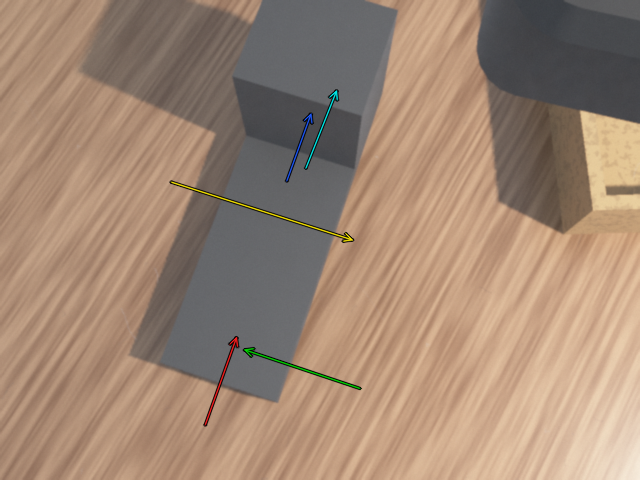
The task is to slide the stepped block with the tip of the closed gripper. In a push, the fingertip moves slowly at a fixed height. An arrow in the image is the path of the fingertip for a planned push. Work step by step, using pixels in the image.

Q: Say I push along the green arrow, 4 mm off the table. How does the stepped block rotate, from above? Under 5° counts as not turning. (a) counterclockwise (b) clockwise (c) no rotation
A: Center of mass: (297, 147)
Path: (360, 388) to (245, 349)
Looking along the push, its line passes 87 mm left of the center of mass.
Pushing on the left turns it clockwise.
Answer: b
